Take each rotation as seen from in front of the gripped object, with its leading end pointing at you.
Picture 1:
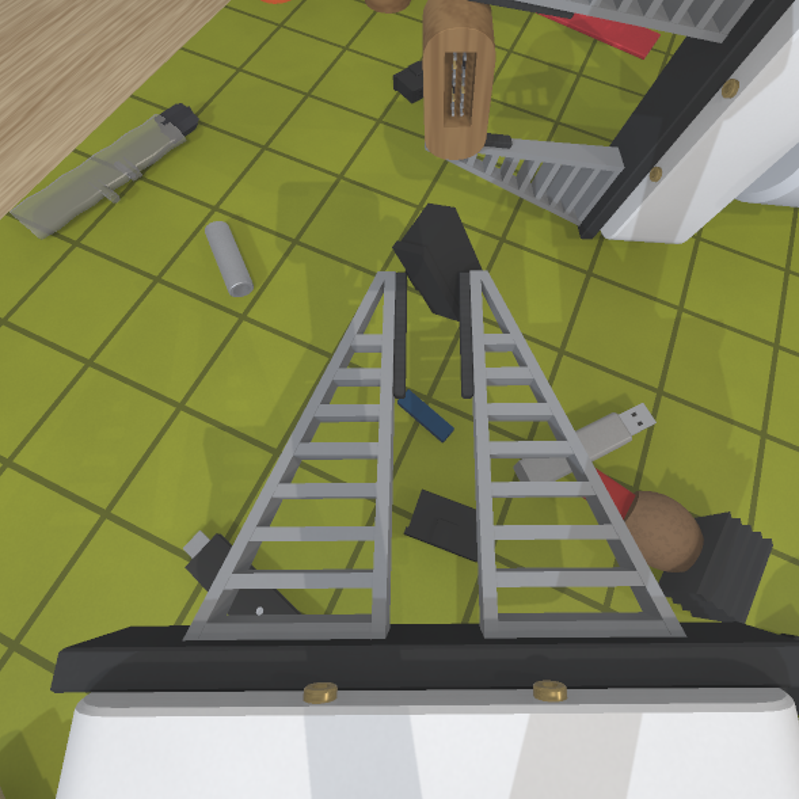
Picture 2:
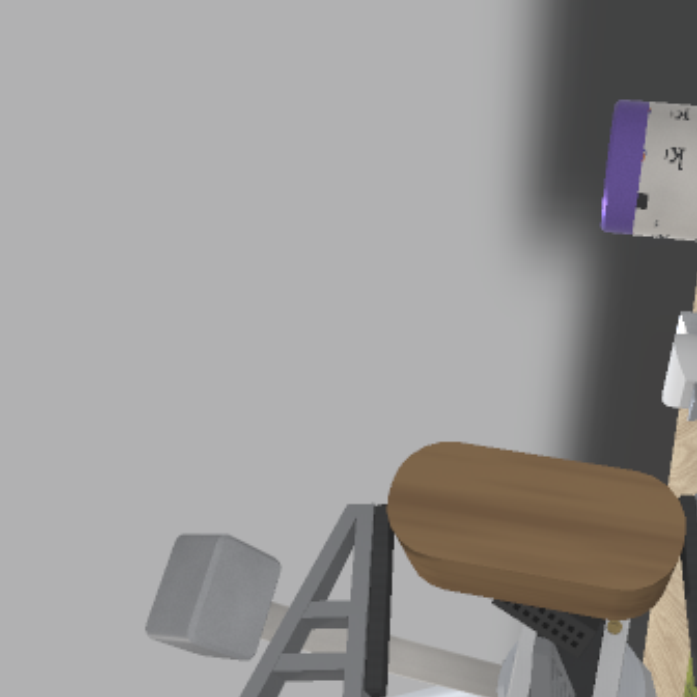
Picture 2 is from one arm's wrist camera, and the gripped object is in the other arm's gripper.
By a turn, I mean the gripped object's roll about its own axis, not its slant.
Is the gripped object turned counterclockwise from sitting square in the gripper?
no
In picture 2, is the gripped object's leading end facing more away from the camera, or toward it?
toward
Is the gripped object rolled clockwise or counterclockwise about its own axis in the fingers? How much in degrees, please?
clockwise, 24°
